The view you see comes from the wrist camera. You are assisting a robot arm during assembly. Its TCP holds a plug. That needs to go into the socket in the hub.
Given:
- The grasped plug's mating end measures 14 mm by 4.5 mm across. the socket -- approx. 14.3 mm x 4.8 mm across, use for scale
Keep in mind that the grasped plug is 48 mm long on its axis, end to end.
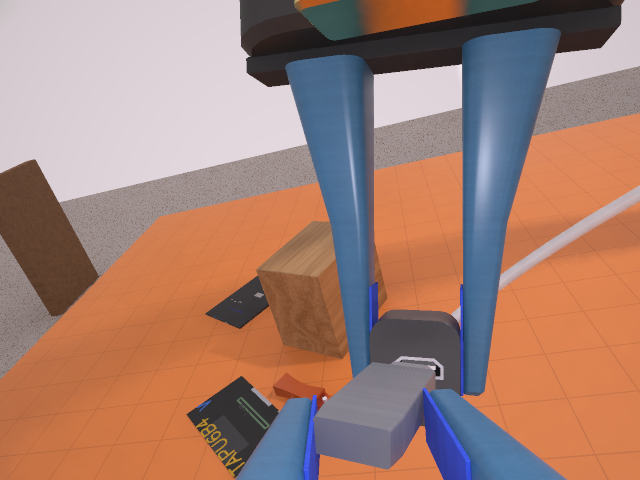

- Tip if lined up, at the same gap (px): (412, 386)
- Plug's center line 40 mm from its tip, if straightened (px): (389, 433)
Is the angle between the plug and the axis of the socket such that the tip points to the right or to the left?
Right
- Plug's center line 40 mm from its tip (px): (363, 426)
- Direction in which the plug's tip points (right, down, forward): [0.44, -0.04, 0.90]
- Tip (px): (410, 370)
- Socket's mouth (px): (417, 367)
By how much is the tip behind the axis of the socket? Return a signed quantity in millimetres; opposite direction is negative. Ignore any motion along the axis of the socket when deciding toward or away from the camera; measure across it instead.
-4.5
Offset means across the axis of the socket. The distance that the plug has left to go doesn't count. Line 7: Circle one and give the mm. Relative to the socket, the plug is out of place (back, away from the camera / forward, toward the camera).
Forward, toward the camera, 4.5 mm
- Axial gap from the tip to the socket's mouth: 17.6 mm
